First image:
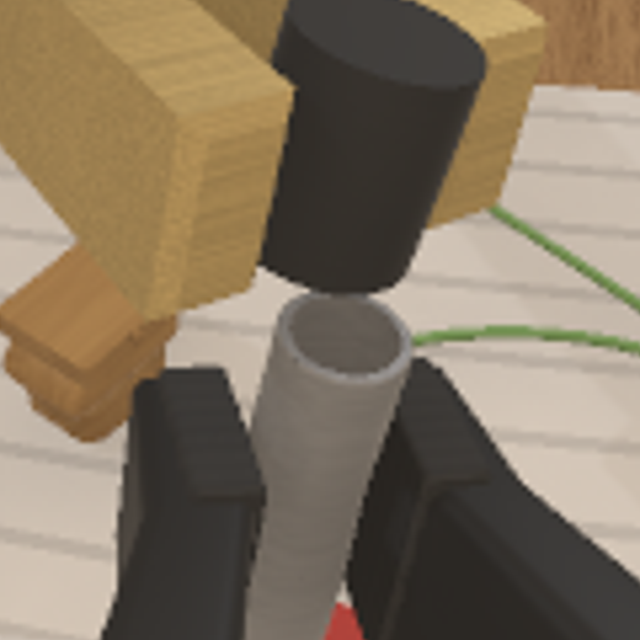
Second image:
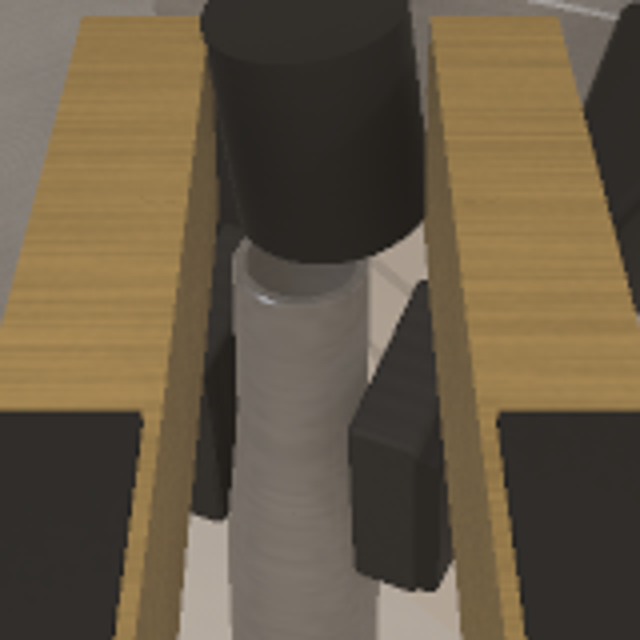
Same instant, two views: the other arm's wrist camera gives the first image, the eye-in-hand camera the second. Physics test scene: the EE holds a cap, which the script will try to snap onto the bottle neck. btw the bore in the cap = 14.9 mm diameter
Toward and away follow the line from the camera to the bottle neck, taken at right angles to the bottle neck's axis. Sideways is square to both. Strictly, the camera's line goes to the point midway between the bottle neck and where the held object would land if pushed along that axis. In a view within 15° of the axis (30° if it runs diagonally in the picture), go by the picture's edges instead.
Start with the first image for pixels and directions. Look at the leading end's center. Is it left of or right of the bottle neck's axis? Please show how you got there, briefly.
Leading end at (316,236), bottle neck at (346,334)
Gap along the axis ≈ 9.8 mm
Pushed straight on, it lands at (295,318)
Its miss has a component of 52.9 px left
Scale that way ≈ 10.63 px/mm
Offset = 52.9 / 10.63 = 5.0 mm
Answer: left

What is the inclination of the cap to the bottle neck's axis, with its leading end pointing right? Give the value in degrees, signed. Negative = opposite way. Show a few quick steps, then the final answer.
Leading end at (316,236)
20 mm back along its center line: (386,39)
If it were straight, that would be at (362,43)
The difference has a component of 21.8 px right
At about 12.07 px/mm, that's 21.8 / 12.07 = 1.8 mm
Its rear end leans asin(1.8 / 20) = 5° that way, so its leading end points left
Answer: -5

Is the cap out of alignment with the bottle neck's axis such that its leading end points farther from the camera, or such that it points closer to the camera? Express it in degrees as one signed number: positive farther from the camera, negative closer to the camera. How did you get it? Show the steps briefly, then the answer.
Leading end at (316,236)
20 mm back along its center line: (386,39)
If it were straight, that would be at (362,43)
The difference has a component of 11.3 px farther from the camera
At about 5.88 px/mm, that's 11.3 / 5.88 = 1.9 mm
Its rear end leans asin(1.9 / 20) = 5° that way, so its leading end points closer to the camera
Answer: -5
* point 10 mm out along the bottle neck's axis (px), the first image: (370,250)
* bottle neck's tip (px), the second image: (301,259)
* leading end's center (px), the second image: (335,203)
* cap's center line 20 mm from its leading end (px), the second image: (305,13)
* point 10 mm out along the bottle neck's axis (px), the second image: (300,175)
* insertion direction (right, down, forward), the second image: [0.00, 0.85, 0.52]
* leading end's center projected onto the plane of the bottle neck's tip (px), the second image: (334,286)

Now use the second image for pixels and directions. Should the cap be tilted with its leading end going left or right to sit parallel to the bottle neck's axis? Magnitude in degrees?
left, 8°

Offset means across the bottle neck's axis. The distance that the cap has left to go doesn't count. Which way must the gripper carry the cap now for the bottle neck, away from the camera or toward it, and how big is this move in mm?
Away from the camera, 3.9 mm.

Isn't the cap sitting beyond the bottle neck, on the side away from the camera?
No
